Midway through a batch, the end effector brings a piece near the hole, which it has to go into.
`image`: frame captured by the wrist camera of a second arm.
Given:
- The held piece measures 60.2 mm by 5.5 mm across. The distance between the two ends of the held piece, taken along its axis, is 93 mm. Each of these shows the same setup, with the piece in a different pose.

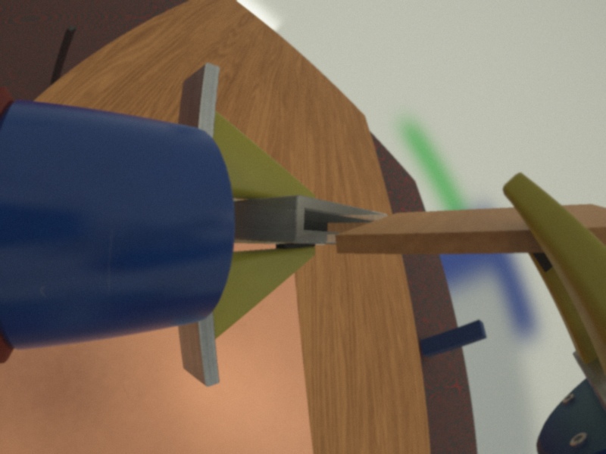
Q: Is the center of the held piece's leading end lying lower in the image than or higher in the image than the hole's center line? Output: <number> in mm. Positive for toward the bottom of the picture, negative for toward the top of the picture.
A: 1
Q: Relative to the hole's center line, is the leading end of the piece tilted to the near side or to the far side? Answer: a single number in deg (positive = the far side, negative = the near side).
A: -4.4
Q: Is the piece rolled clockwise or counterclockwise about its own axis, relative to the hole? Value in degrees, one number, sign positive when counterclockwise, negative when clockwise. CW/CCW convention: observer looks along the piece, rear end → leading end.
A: 11.8
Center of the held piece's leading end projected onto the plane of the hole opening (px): [349, 228]
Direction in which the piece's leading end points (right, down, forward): [-0.82, 0.03, 0.57]

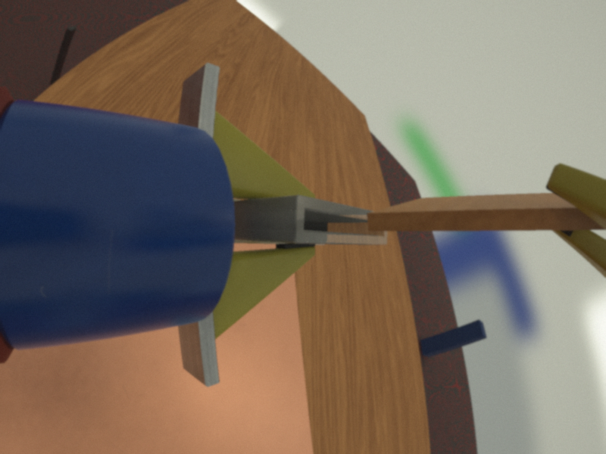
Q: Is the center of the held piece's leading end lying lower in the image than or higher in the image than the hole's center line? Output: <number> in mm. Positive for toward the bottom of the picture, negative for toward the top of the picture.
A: -6
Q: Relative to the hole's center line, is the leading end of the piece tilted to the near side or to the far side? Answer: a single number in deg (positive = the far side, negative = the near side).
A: -0.8
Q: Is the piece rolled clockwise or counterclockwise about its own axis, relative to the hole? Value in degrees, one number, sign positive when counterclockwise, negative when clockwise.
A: 12.6
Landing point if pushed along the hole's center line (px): [358, 211]
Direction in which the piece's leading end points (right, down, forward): [-0.78, 0.01, 0.62]

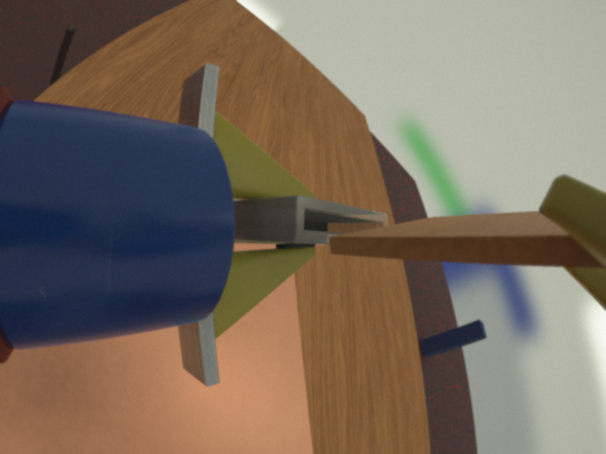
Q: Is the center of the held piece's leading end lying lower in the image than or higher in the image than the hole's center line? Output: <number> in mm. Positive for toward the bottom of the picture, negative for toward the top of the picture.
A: 3
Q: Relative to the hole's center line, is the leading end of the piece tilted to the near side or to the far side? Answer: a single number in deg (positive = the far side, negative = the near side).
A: 17.7
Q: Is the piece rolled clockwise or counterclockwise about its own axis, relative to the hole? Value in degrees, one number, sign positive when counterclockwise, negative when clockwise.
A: 10.3
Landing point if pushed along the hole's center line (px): [352, 231]
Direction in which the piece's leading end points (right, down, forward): [-0.54, 0.03, 0.84]

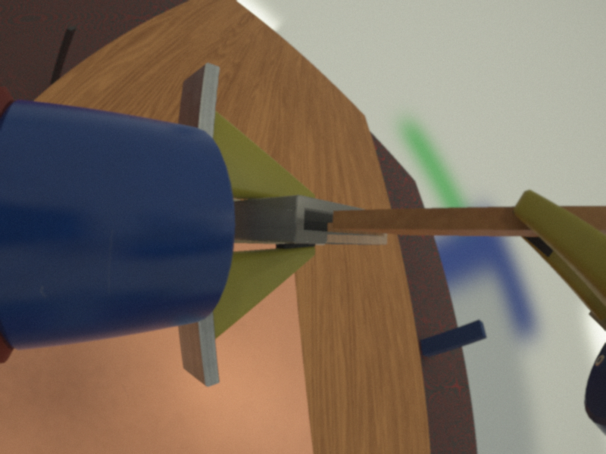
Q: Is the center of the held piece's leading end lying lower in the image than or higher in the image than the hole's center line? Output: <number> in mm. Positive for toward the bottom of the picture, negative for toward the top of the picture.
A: 0
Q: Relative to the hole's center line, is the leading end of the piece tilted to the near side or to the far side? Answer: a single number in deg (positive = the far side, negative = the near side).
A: 0.0
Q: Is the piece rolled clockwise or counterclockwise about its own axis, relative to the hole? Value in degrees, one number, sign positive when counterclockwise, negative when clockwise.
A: 0.0
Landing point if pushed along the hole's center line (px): [353, 225]
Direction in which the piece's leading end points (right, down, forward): [-0.77, 0.00, 0.63]

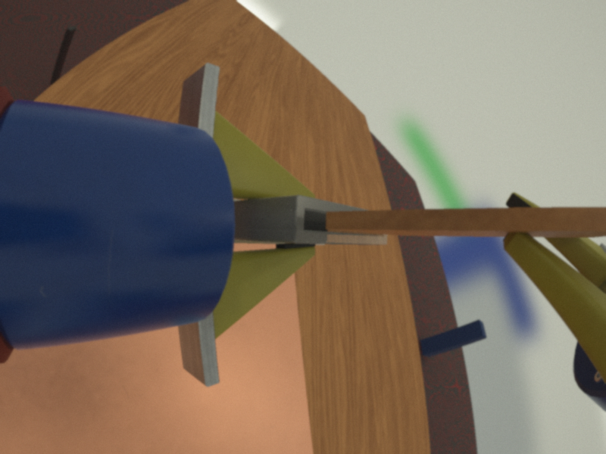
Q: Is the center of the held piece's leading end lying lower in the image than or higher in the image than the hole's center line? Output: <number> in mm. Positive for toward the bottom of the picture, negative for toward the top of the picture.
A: 0
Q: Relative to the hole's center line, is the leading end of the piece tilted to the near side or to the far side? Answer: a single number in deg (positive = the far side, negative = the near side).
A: -0.3
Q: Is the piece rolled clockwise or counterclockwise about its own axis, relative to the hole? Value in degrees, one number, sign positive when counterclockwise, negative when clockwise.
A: 0.0
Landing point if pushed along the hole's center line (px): [353, 226]
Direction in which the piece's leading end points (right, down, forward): [-0.78, 0.00, 0.63]
